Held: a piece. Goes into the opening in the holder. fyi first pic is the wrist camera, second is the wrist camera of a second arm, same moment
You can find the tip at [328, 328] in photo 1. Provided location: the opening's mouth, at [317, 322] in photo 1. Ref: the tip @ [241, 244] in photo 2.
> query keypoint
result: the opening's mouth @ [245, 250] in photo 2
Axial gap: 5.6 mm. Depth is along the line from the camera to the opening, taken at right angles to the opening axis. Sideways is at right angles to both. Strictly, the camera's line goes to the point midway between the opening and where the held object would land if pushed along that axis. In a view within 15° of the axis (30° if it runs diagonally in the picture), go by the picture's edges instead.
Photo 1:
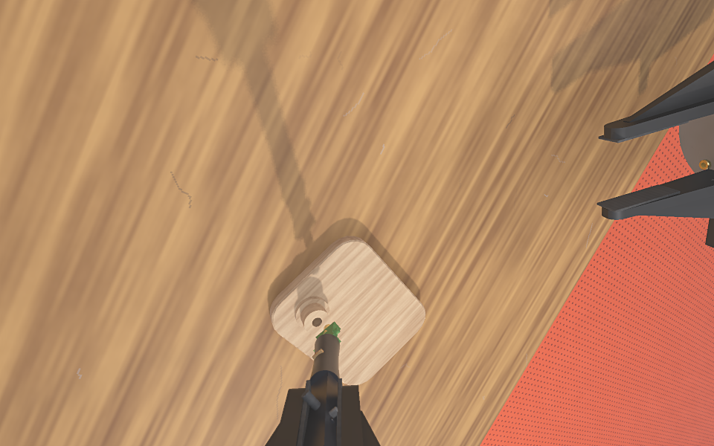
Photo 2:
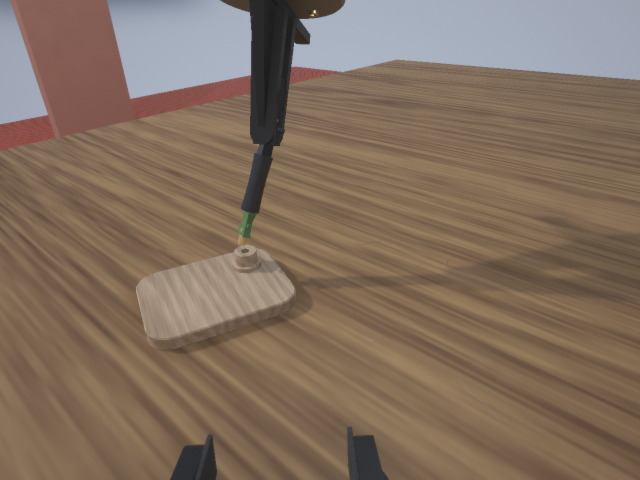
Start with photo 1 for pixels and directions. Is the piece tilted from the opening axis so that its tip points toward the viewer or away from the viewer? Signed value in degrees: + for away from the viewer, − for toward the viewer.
20
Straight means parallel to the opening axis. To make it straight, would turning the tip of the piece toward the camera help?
Yes
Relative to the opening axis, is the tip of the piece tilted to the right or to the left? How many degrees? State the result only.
11° right
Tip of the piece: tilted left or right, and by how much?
Right by 11°
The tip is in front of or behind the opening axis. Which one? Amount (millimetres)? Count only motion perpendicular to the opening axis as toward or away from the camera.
1.4 mm behind
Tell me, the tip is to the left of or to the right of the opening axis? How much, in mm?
3.0 mm right
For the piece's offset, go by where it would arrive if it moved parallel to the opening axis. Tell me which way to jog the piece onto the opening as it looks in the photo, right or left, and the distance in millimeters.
Left, 3.0 millimeters
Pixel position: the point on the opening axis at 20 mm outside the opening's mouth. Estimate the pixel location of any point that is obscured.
[331, 350]
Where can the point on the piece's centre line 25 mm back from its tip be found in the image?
[326, 354]
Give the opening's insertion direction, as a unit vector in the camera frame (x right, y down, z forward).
[-0.37, -0.30, 0.88]
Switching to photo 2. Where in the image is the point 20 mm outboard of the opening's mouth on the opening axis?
[240, 215]
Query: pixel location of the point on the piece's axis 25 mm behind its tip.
[253, 197]
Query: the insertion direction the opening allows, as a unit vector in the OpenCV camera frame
[0.03, 0.87, 0.50]
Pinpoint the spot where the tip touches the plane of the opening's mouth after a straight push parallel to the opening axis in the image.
[242, 253]
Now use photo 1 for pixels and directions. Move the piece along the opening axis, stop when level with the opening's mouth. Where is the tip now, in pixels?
[324, 320]
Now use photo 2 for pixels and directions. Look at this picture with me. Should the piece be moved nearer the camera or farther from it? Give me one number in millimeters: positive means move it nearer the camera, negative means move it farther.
-2.9 mm
